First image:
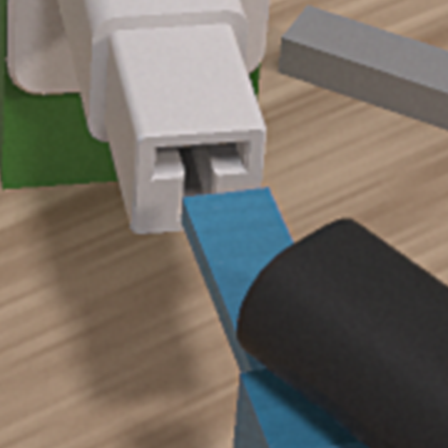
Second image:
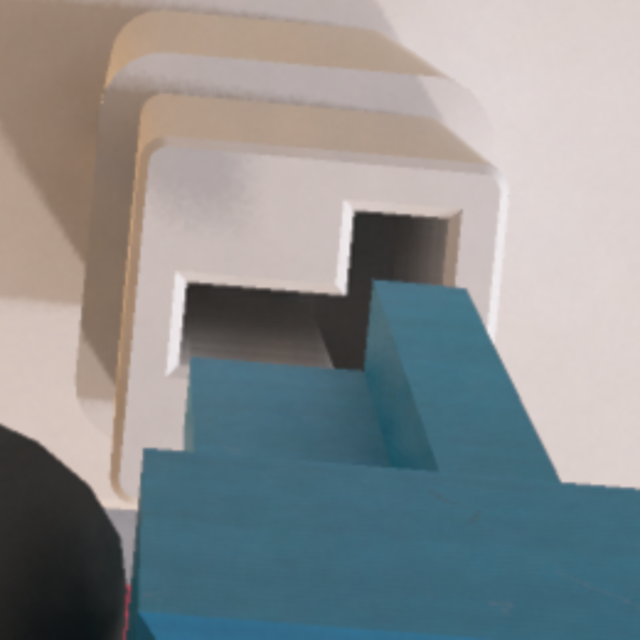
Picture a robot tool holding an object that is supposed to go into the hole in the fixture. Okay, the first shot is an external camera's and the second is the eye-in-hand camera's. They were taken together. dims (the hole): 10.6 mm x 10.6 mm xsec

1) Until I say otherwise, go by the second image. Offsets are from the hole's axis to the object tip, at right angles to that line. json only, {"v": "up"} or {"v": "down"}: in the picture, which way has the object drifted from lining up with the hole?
{"v": "down"}
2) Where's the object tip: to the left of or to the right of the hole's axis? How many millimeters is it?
0 mm
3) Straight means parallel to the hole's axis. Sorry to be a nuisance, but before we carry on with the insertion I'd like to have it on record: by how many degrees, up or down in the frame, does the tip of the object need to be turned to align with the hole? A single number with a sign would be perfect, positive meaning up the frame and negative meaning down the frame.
-4°
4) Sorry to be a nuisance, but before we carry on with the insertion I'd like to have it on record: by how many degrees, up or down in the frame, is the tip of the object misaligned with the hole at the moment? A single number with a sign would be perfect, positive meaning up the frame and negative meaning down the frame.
+4°
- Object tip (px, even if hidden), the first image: [221, 223]
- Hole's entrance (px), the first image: [198, 182]
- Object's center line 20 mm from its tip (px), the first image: [271, 343]
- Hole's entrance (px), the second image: [310, 336]
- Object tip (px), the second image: [319, 403]
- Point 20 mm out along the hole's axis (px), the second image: [347, 445]
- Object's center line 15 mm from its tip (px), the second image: [346, 534]
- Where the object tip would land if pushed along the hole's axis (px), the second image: [307, 365]
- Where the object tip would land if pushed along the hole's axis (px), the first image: [209, 181]
